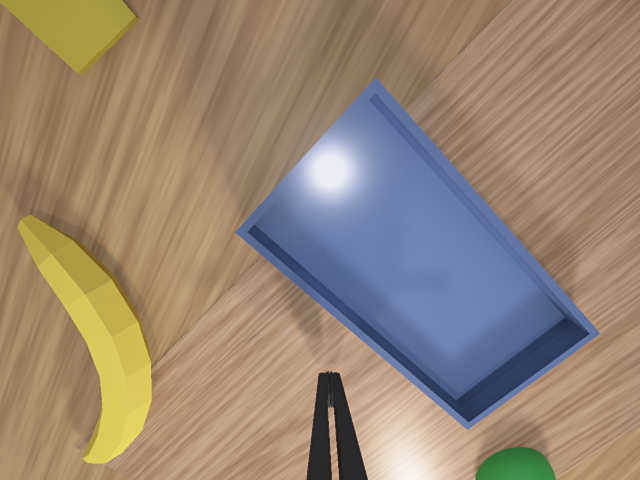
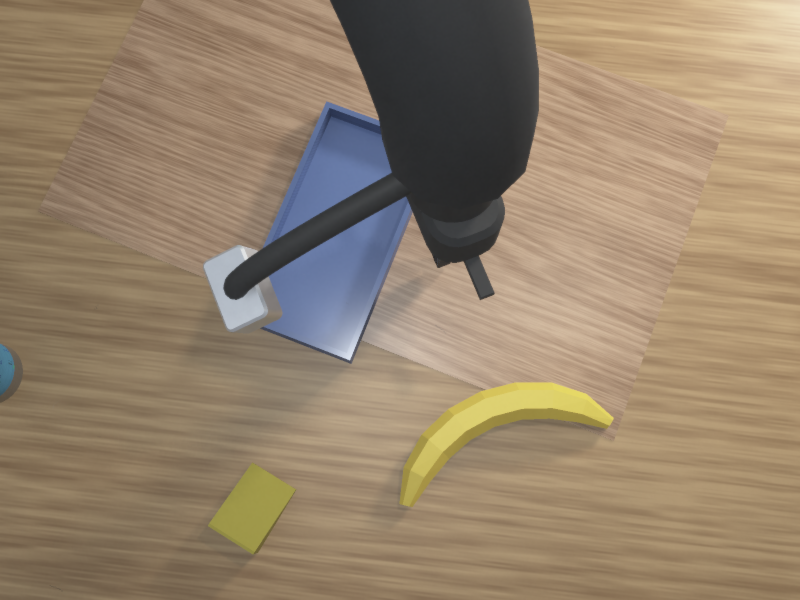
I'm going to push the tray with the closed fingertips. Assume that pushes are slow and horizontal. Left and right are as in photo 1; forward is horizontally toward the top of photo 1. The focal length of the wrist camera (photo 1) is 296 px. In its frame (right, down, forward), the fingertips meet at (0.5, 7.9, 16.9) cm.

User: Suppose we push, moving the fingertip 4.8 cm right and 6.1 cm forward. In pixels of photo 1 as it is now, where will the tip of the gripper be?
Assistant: (423, 279)

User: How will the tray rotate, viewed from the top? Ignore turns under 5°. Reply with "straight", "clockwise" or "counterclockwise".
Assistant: straight
